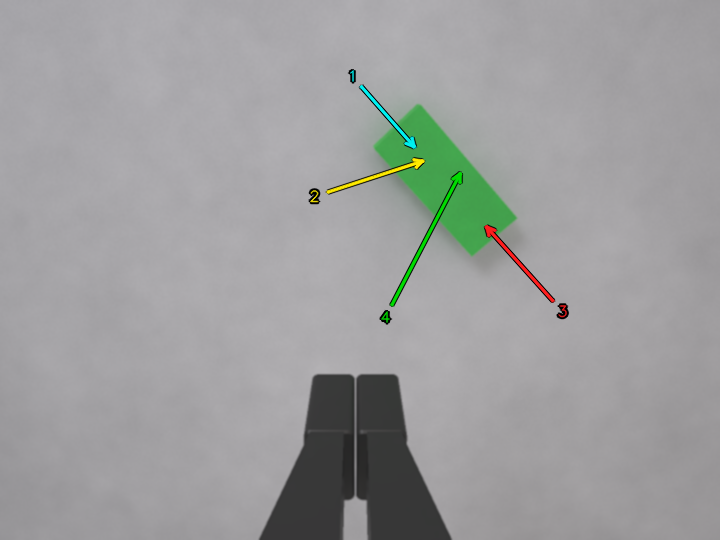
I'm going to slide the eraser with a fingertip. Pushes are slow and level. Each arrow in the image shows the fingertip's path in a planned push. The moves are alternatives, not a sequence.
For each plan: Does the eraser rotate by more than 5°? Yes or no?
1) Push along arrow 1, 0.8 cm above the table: No
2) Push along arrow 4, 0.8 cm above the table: Yes
